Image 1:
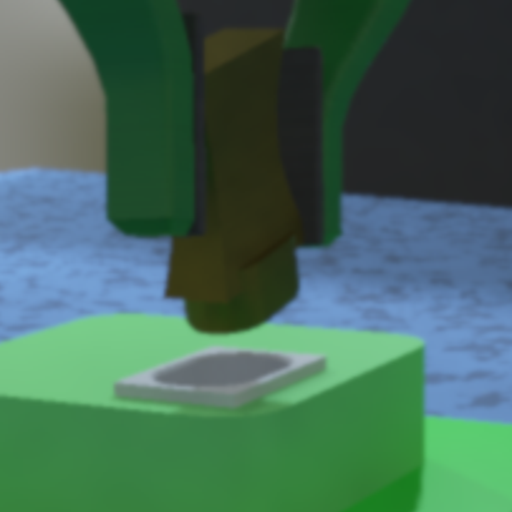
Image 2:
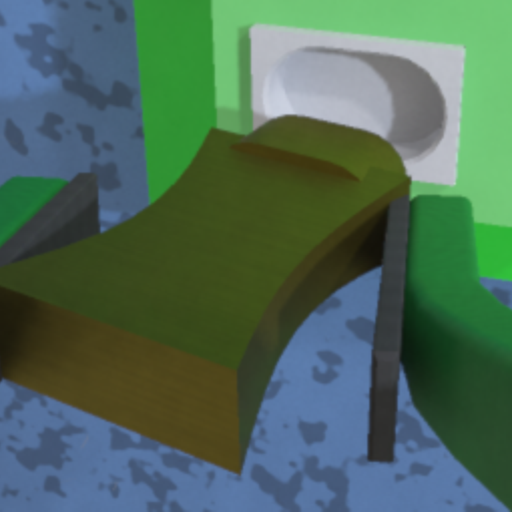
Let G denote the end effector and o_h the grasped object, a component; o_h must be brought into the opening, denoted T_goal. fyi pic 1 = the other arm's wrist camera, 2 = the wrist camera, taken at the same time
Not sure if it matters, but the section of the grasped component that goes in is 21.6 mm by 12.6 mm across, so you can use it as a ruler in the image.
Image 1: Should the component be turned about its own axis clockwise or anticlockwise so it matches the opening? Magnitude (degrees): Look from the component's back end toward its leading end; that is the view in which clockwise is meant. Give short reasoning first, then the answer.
Across its leading end, its midline runs from (209, 305) to (281, 311)
Matched to the opening, that would run from (209, 305) to (281, 311)
So it's rolled about 0°
=> 0°
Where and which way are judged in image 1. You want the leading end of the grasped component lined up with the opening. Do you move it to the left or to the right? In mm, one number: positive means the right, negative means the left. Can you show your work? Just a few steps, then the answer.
Leading end at (244, 308), opening at (223, 368)
Gap along the axis ≈ 9.3 mm
Pushed straight in, it lands at (246, 370)
Its miss has a component of 22.9 px to the right
Scale that way ≈ 6.81 px/mm
Offset = 22.9 / 6.81 = 3.4 mm
=> -3.4
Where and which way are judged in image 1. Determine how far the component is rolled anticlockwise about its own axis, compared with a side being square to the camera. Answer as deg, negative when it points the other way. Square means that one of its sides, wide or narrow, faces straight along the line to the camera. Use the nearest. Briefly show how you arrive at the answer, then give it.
Across its leading end, its midline runs from (209, 305) to (281, 311)
Square to the camera, that would run from (204, 313) to (285, 303)
So it's rolled about 31° clockwise
=> -31
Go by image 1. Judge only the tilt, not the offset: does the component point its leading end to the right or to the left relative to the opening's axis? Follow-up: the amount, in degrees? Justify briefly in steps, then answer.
Leading end at (244, 308)
30 mm back along its center line: (218, 110)
If it were straight, that would be at (240, 102)
The difference has a component of 21.8 px to the left
At about 7.09 px/mm, that's 21.8 / 7.09 = 3.1 mm
Its back end leans asin(3.1 / 30) = 6° that way, so its leading end points to the right
=> 6° right
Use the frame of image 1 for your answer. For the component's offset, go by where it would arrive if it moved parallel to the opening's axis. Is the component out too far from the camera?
No
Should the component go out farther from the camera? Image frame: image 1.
Yes
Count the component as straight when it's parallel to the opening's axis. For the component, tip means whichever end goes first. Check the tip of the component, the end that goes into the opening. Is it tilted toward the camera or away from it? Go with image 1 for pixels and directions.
Away from it
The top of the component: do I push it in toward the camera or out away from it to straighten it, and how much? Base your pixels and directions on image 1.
Out away from the camera, 10 degrees
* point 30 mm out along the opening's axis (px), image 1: (218, 166)
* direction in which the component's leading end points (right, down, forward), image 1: [0.11, 0.92, 0.37]
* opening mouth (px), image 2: (353, 107)
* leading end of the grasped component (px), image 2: (333, 165)
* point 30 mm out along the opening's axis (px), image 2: (269, 230)
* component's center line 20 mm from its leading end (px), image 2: (236, 250)
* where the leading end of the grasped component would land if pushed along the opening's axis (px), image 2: (353, 133)
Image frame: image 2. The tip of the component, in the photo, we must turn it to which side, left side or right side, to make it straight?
left
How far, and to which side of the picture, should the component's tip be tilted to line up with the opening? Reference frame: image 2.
12° to the left
